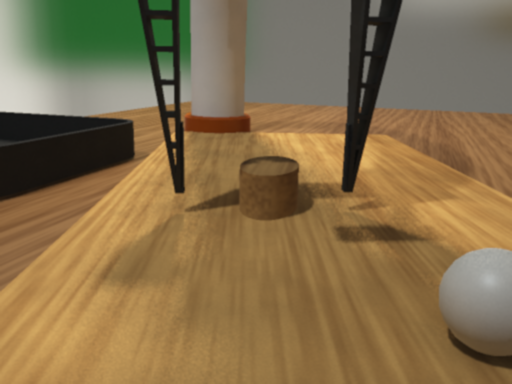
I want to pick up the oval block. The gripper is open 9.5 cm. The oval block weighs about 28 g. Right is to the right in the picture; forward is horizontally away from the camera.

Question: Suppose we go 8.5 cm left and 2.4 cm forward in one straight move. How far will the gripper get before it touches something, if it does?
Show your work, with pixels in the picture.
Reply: Path of the gripper's tip: (264, 191) to (131, 180)
Height above the table: 1.2 cm to 1.2 cm
After 2.7 cm, a finger hits the oval block at (298, 164).
Answer: About 2.7 cm
